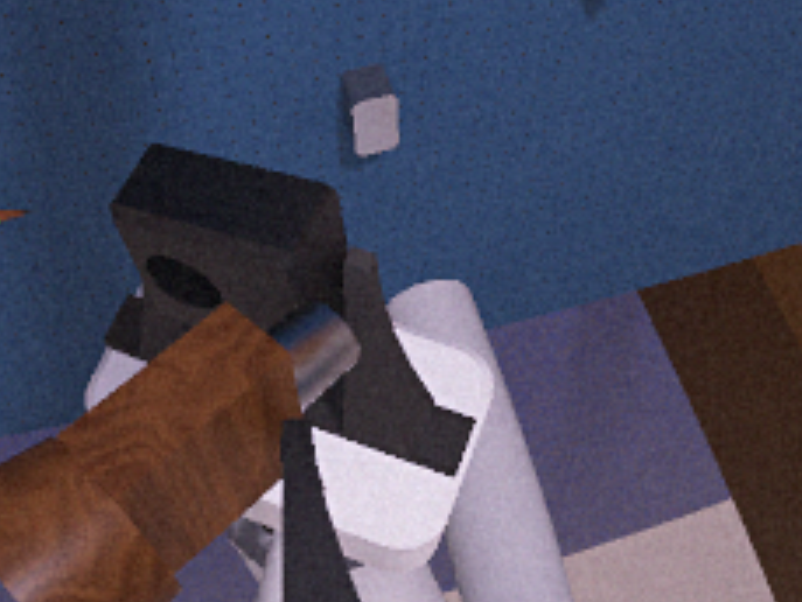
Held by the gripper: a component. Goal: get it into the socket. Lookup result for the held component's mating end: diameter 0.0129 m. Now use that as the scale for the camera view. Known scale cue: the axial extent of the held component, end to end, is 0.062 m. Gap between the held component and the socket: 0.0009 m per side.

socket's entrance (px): (182, 283)
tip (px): (331, 329)
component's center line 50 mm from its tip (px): (82, 540)
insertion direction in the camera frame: [0.41, -0.75, 0.53]
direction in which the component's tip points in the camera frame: [0.72, -0.56, 0.42]
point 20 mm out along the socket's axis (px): (127, 378)
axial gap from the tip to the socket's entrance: 2.4 mm
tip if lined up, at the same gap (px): (176, 294)
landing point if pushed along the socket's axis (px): (337, 317)
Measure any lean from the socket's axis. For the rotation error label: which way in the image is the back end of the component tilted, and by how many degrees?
Left, 21°
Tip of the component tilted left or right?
Right
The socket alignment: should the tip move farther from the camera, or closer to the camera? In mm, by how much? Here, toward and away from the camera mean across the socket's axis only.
farther, 16.4 mm
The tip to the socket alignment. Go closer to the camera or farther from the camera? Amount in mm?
farther, 16.4 mm
